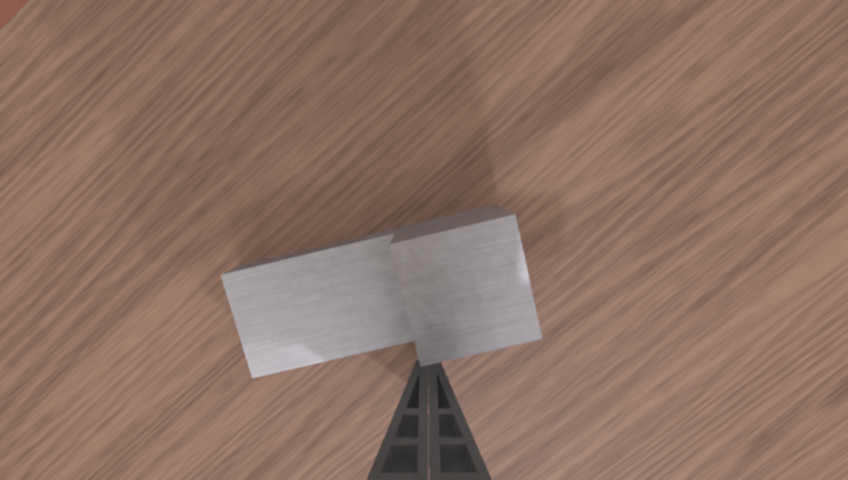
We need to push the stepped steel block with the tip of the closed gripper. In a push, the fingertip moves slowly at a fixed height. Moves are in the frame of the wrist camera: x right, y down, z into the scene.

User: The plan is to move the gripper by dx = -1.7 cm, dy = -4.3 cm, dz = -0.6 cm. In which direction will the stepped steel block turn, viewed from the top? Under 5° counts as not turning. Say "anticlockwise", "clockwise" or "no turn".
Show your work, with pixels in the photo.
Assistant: The push goes from [428, 381] to [378, 264].
In the photo, it goes mostly up.
The center of mass is at [406, 287]. Projected to the push's height, it's at [407, 282].
The push's line passes left of the center of mass.
Pushing up, left of the center of mass, turns it clockwise.
Answer: clockwise

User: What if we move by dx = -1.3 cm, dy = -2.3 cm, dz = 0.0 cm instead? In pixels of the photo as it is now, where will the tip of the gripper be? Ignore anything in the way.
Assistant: [391, 317]

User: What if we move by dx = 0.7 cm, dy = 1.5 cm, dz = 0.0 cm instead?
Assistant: [446, 423]
